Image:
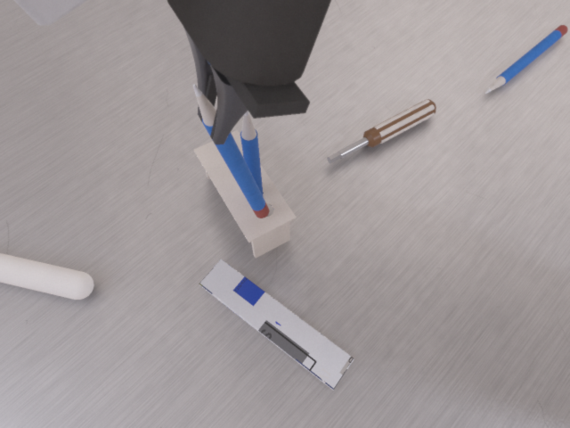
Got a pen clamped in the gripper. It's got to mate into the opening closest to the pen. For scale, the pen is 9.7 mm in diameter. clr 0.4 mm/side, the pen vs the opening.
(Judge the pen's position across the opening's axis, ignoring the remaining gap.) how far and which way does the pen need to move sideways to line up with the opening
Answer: 2.5 mm right

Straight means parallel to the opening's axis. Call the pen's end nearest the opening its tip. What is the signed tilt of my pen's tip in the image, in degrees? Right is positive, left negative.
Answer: 11°

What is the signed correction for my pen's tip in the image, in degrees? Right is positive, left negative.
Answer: -11°

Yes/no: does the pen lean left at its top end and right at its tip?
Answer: yes

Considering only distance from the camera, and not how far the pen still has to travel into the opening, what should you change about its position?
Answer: Move it farther from the camera

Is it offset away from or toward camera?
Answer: Toward

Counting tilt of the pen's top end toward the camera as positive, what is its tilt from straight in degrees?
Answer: 2°

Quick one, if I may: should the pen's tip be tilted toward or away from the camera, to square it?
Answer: Toward

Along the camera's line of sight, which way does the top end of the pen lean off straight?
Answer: Toward the camera
